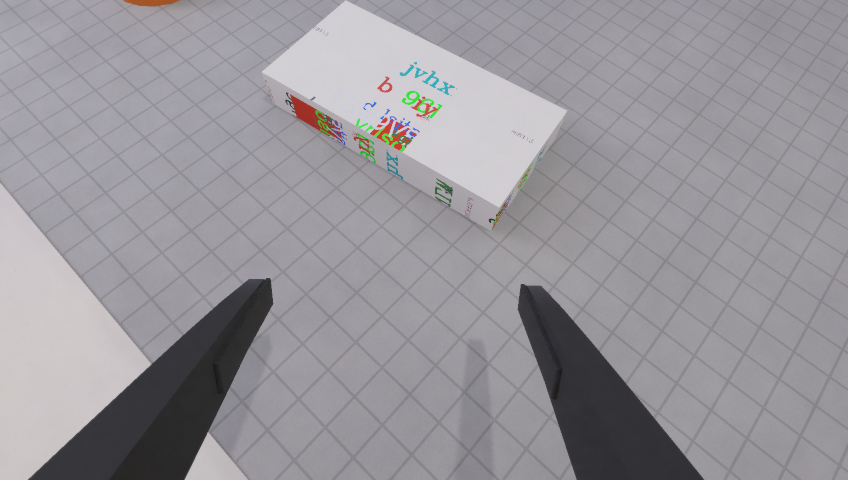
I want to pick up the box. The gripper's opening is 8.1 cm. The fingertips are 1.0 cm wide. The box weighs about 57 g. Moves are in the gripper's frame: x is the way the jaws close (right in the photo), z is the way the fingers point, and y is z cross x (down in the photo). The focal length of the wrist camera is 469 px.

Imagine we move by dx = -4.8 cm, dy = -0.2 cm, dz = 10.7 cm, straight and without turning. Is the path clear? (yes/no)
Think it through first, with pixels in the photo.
Path of the gripper's tip: (396, 293) to (315, 189)
Height above the table: 5.7 cm to -1.0 cm
After 9.5 cm, a finger hits the table at (409, 212).
Answer: no

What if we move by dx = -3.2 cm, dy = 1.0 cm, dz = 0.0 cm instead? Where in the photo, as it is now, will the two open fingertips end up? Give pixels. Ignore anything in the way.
(179, 313) and (422, 319)

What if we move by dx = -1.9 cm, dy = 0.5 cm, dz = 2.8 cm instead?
(244, 266) and (454, 271)

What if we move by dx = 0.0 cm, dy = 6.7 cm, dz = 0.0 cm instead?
(288, 444) and (499, 448)
